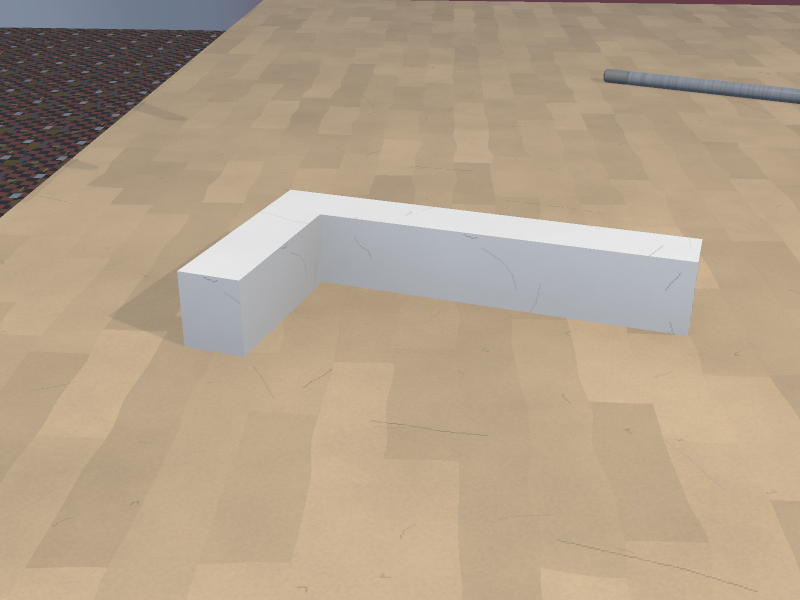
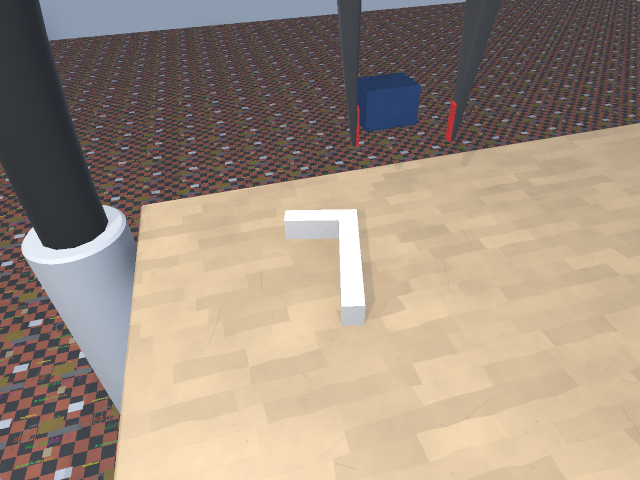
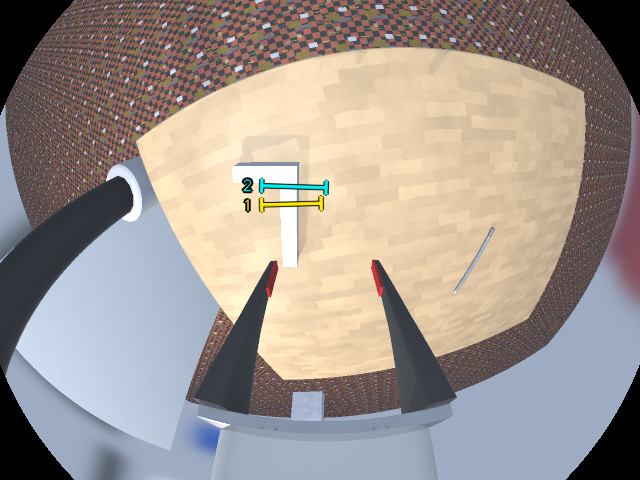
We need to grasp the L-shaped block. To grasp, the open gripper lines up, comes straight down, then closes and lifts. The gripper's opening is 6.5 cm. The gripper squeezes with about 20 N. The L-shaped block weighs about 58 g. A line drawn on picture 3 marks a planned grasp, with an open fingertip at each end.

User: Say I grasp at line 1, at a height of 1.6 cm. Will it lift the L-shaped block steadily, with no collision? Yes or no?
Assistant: Yes
